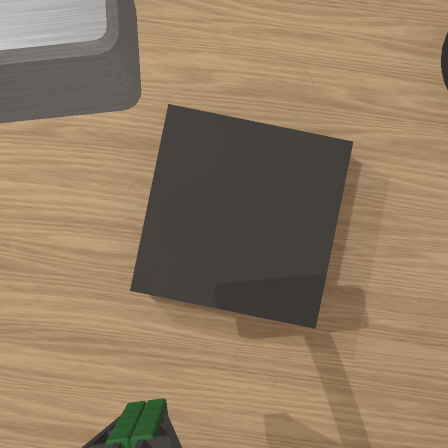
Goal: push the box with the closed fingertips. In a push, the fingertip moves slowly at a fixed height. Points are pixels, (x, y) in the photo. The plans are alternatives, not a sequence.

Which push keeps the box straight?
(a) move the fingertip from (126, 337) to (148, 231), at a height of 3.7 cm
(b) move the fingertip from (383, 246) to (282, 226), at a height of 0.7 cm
(b)

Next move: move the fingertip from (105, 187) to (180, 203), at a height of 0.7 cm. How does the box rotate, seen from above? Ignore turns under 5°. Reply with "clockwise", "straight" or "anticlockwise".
straight

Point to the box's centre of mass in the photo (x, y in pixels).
(240, 216)

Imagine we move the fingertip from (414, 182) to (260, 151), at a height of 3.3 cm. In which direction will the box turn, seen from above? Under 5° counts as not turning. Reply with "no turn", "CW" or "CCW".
CCW

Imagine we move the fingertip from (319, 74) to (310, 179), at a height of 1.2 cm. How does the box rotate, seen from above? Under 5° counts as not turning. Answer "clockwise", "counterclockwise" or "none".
clockwise

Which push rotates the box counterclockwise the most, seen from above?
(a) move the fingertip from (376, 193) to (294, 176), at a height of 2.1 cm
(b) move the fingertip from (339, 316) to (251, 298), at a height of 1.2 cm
(a)

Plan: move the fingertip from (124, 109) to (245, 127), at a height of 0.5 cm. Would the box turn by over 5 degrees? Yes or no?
Yes

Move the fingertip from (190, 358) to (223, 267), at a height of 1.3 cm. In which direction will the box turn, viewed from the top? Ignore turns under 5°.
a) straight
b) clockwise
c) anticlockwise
a
